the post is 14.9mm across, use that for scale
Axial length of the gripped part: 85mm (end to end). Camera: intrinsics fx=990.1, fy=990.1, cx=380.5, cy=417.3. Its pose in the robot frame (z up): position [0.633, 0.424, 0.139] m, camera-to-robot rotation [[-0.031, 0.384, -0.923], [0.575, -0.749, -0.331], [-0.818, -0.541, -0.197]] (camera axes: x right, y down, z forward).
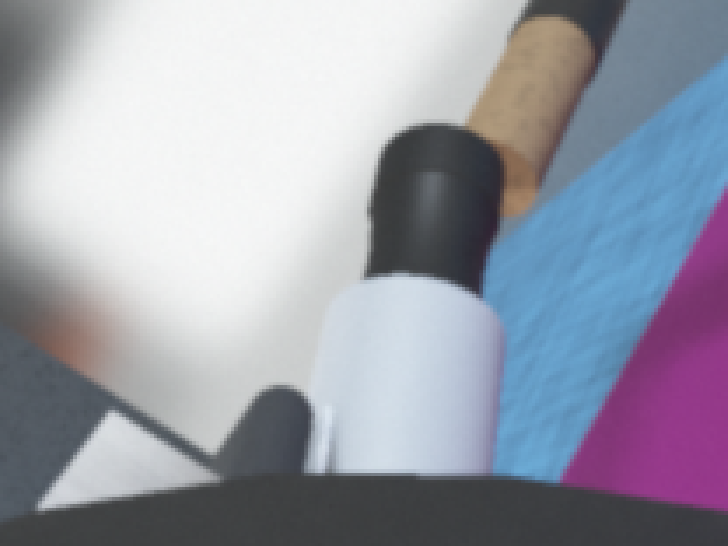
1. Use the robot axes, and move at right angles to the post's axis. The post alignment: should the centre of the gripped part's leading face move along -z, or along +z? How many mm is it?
7 mm -z

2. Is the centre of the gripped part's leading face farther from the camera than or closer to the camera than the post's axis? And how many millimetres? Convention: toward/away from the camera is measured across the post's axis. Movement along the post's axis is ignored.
2 mm closer

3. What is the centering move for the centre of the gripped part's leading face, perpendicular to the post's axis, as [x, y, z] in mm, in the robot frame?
[-0.2, -0.3, -7.2]

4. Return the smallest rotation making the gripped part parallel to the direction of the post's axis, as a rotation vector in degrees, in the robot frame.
[-8, -11, -4]

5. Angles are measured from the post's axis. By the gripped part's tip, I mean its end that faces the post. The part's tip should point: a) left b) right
b
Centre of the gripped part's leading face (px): [441, 171]
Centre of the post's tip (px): [490, 179]
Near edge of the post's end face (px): [508, 145]
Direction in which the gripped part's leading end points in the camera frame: [0.15, -0.84, 0.52]
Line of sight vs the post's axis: 43 deg
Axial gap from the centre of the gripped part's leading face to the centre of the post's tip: 5 mm
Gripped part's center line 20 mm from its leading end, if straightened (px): [391, 263]
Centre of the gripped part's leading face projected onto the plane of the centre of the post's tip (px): [453, 149]
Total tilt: 14 deg
